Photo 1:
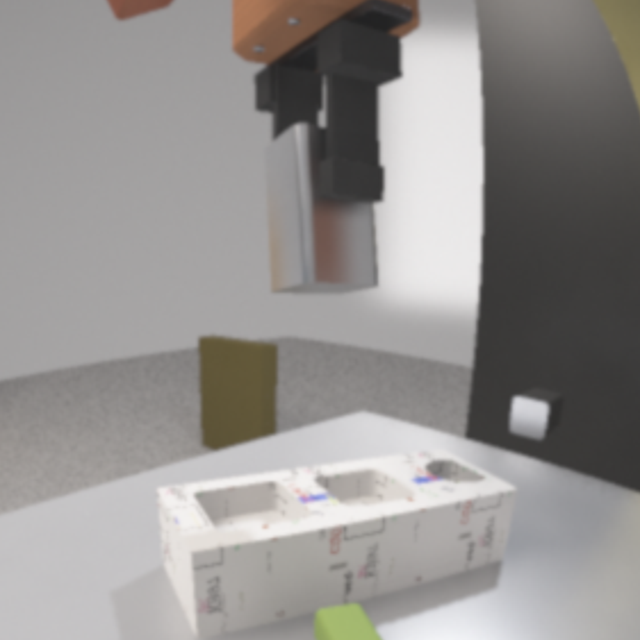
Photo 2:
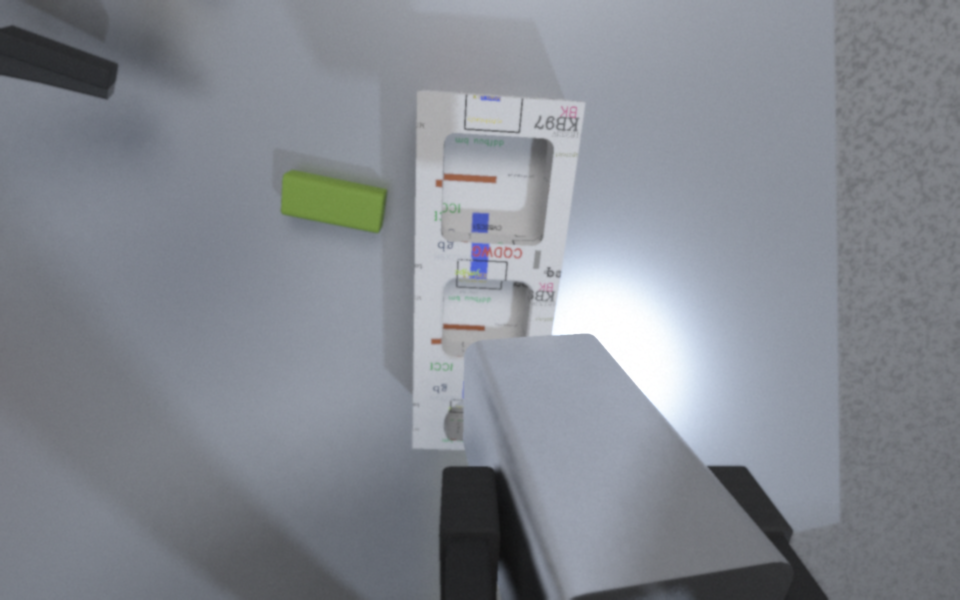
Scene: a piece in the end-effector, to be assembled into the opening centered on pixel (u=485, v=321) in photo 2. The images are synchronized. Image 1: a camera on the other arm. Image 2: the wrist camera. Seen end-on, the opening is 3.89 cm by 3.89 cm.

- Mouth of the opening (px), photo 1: (364, 485)
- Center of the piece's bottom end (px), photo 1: (324, 288)
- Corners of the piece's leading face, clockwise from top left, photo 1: (267, 293), (307, 282), (383, 286), (337, 294)
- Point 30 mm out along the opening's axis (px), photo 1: (368, 425)
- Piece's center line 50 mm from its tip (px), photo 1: (317, 179)
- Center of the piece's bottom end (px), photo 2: (529, 395)
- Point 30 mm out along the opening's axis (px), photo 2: (488, 353)
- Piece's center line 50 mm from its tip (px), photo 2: (608, 556)
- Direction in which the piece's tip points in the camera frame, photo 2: [-0.18, -0.43, 0.89]
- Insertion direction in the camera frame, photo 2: [-0.02, -0.42, 0.91]
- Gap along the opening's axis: 91.4 mm
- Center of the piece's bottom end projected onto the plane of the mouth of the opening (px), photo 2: (504, 276)
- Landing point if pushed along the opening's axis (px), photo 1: (317, 486)
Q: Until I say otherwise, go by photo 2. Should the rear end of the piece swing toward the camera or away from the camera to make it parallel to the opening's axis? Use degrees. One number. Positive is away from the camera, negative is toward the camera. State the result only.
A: -3
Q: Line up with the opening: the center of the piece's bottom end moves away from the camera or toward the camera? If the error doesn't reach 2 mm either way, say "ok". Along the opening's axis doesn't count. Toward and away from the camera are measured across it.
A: Away
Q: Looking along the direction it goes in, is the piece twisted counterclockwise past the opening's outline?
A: Yes.
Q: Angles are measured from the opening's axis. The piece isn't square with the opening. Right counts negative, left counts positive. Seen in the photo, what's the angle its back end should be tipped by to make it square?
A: 9°
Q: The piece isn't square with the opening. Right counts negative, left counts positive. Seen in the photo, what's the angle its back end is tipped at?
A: -9°
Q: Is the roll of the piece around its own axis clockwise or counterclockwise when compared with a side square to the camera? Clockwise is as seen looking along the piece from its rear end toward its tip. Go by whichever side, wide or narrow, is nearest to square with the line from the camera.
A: Clockwise
